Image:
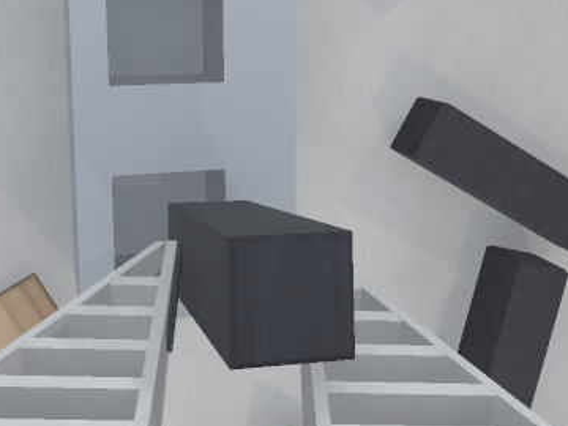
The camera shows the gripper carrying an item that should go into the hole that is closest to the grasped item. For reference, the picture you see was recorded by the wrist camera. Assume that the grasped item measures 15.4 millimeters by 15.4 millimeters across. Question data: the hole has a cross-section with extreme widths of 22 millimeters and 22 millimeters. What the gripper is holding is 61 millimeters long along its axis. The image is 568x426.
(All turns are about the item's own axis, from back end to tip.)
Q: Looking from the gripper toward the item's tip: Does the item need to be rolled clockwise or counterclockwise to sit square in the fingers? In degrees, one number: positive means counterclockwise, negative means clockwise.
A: -3

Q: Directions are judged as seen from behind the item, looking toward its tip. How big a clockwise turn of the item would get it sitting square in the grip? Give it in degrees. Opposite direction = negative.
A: 3

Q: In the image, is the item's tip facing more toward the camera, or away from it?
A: away
